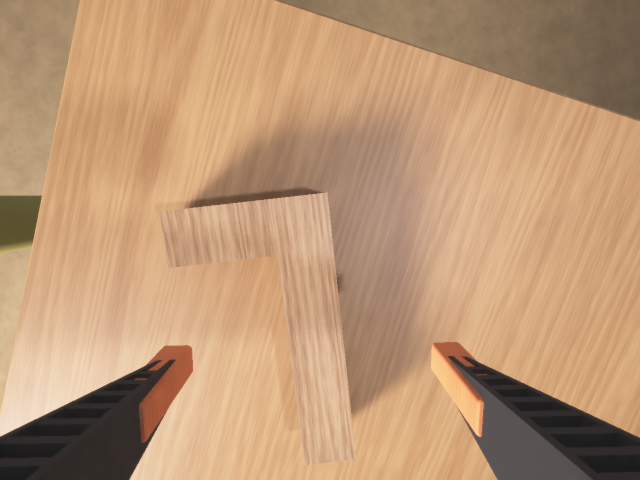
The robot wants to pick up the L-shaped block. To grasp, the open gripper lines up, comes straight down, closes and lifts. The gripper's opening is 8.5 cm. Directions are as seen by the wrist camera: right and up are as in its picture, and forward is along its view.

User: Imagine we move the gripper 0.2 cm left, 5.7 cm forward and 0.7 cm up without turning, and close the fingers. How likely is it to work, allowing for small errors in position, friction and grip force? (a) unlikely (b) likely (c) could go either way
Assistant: a

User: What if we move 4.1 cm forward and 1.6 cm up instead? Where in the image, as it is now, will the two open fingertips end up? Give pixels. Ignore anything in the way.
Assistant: (225, 295) and (403, 293)

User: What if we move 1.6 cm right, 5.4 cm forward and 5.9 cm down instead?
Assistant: (263, 437) and (428, 435)

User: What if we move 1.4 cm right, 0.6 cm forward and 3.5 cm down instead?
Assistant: (236, 447) and (462, 443)

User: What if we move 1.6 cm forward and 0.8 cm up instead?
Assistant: (207, 324) and (418, 322)

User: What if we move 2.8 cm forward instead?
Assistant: (216, 336) and (410, 334)

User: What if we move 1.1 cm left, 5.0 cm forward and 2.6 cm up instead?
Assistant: (208, 271) and (377, 270)

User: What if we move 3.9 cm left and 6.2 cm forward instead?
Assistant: (163, 318) and (322, 317)

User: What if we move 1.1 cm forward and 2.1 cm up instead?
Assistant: (203, 295) and (421, 294)
